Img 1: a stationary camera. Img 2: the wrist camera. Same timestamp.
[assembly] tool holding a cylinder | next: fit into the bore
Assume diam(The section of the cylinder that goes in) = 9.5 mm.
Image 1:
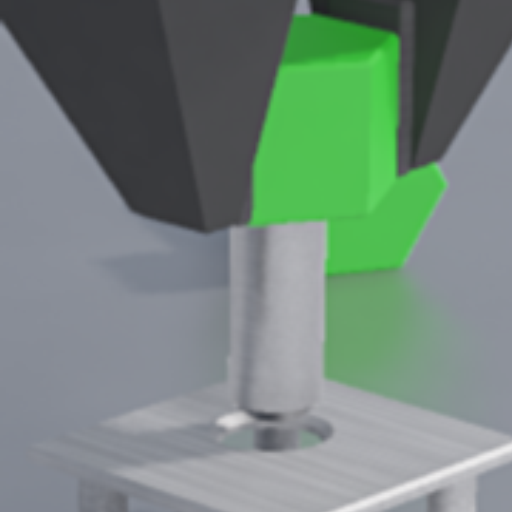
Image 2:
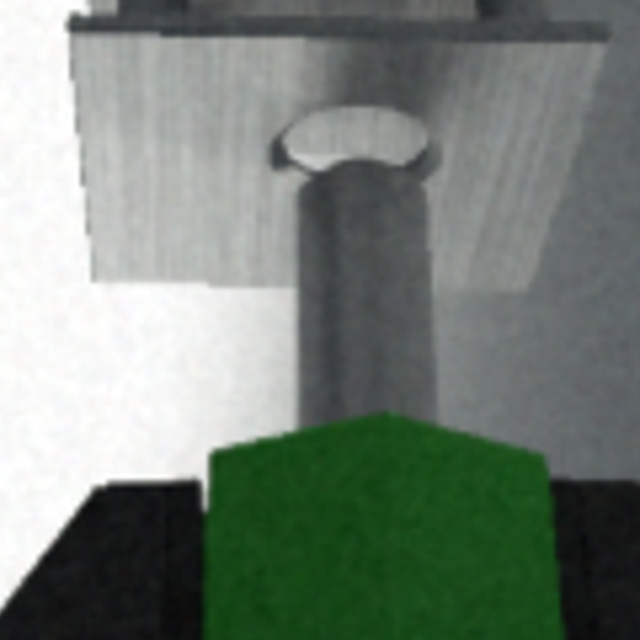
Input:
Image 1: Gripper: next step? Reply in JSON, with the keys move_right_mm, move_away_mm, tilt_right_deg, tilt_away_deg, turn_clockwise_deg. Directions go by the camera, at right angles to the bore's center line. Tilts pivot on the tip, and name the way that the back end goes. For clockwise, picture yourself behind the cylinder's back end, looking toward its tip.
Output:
{"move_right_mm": -0.4, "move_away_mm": -0.1, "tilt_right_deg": 0, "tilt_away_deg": 0, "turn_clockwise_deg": 0}
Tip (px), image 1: [275, 412]
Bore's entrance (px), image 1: [271, 430]
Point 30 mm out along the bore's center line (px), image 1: [276, 151]
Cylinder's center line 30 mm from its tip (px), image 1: [279, 132]
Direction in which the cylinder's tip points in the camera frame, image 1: [-0.05, 0.97, 0.24]
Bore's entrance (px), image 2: [355, 155]
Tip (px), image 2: [360, 180]
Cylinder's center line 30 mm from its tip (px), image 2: [372, 581]
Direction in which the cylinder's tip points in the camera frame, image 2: [0.00, -0.85, 0.53]
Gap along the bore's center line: 2 mm
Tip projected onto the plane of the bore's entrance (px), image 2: [359, 156]
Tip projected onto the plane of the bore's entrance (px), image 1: [275, 430]
